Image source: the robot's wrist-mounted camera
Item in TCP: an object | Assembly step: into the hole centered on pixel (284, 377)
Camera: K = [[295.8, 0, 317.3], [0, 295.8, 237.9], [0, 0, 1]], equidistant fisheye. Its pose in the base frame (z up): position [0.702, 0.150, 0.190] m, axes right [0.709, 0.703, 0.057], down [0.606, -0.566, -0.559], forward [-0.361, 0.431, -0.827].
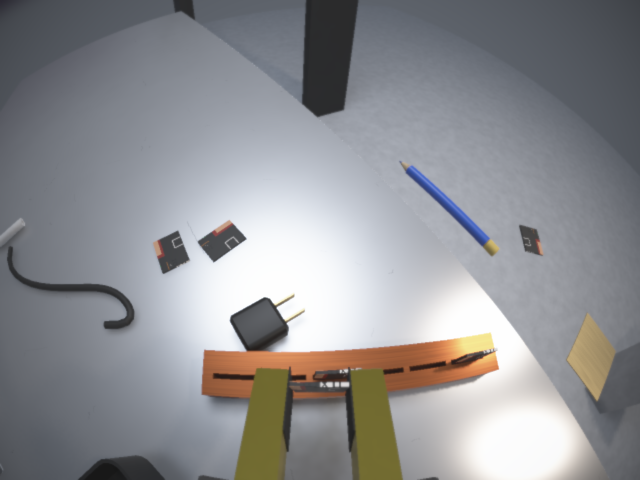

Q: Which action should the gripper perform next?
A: Swing the object's top 4° right, pivoting on its bottom. Twist it 3° counterclockwise, as seen from its top. Shift the object 18.8 mm left and 8.7 mm up in the image. Then slide it straight in.

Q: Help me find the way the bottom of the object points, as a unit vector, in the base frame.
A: [0.04, 0.04, -1.00]

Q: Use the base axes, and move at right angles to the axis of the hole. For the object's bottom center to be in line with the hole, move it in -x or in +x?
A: -x

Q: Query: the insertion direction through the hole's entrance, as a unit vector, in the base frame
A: [0.00, 0.00, -1.00]

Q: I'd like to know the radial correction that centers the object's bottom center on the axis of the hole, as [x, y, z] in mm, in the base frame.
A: [-19.4, -7.1, 0.0]

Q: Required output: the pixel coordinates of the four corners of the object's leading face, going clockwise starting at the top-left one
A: (295, 388), (343, 388), (343, 392), (295, 392)

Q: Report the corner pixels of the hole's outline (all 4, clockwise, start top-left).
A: (262, 375), (305, 375), (306, 379), (262, 380)

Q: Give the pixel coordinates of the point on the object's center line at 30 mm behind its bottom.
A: (319, 385)

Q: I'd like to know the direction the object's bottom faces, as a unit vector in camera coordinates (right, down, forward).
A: [0.00, 0.56, 0.83]

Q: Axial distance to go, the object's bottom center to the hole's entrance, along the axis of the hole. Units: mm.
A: Hard to tell from nearly end-on: about 14 to 32 mm. A side view would help.

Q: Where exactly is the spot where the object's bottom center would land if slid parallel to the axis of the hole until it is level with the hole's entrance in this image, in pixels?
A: (317, 393)
